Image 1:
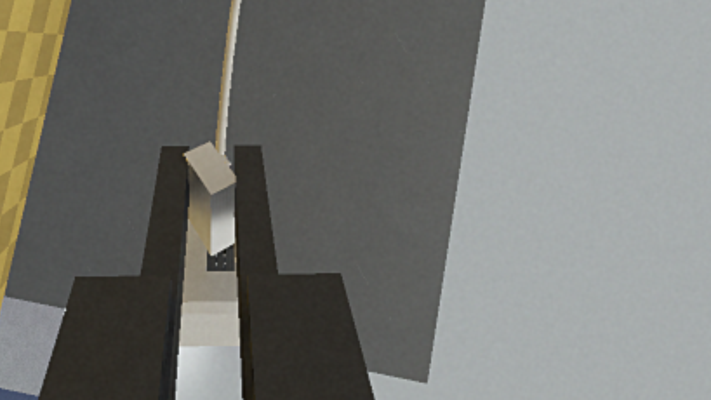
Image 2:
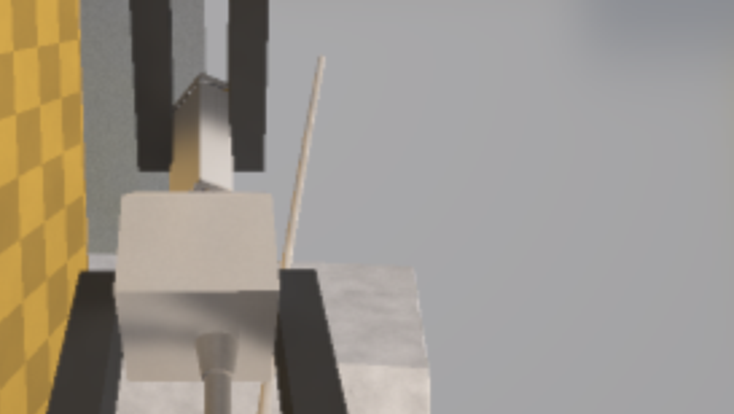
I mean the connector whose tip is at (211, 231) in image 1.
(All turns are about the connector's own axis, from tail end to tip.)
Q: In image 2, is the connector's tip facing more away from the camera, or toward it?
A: Toward

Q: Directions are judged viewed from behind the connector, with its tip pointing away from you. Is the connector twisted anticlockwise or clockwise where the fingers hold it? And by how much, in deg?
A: Anticlockwise, 30°

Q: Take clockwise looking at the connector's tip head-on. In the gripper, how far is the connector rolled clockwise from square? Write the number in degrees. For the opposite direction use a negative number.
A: 30

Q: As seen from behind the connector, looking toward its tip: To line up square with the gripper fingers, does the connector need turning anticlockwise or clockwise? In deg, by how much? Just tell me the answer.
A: Clockwise, 30°

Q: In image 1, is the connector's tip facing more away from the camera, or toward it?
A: Away
